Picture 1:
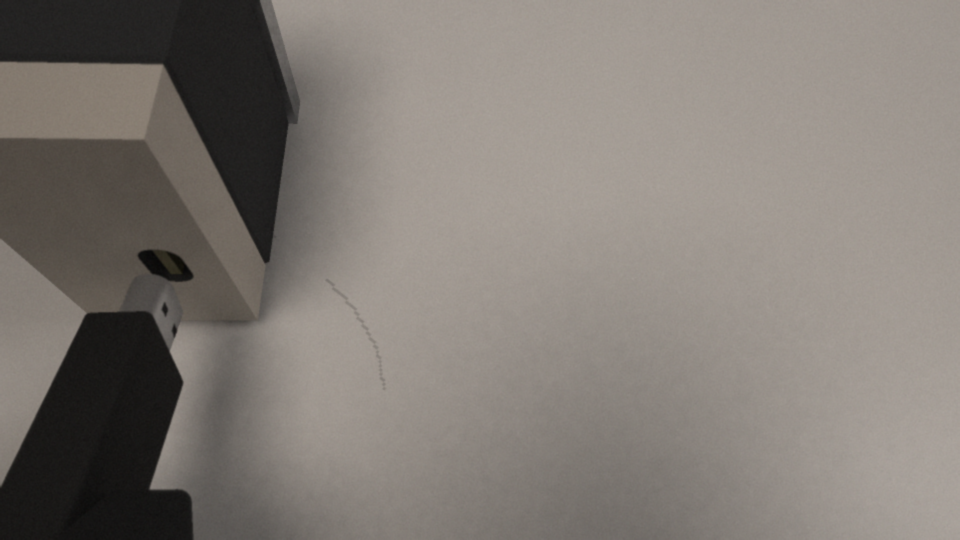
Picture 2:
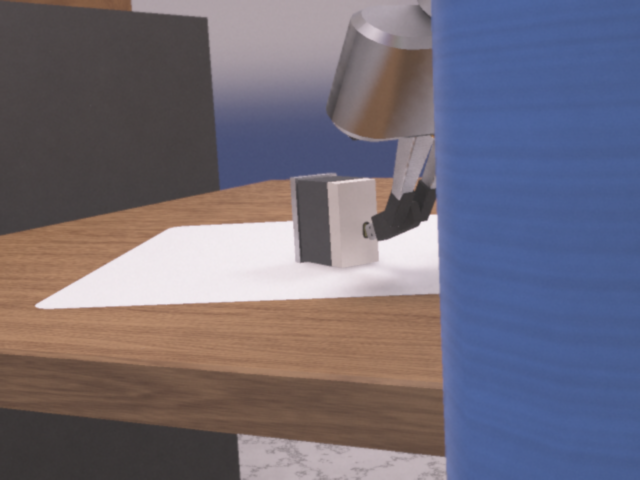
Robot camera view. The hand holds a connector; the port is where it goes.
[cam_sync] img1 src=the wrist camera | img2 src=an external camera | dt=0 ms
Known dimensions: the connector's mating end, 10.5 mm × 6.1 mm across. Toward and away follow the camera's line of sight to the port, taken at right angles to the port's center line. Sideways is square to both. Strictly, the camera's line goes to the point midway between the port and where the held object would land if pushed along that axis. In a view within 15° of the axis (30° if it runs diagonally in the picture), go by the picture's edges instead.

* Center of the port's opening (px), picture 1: x=166, y=266
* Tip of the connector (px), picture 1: x=158, y=297
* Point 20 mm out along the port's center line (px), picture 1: x=139, y=390
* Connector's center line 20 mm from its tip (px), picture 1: x=115, y=405
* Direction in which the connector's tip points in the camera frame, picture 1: [-0.04, -0.69, 0.72]
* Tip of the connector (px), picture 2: x=370, y=232
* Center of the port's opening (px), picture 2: x=366, y=230
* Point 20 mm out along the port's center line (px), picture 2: x=385, y=232
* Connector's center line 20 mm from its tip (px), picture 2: x=388, y=224
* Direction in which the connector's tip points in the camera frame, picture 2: [-0.51, 0.25, 0.82]
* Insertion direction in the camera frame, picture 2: [-0.55, -0.09, 0.83]
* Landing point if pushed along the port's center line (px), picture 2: x=365, y=231
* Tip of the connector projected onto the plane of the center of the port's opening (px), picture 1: x=164, y=269
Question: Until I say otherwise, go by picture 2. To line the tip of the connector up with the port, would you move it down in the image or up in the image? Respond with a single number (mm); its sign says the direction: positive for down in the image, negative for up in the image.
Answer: -1
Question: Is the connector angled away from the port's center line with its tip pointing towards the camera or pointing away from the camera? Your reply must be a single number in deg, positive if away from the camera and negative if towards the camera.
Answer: 3
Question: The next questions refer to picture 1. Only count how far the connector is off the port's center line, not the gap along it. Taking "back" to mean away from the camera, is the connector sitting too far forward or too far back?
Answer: too far back
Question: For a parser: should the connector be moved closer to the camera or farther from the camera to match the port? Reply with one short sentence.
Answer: It should be moved closer to the camera.
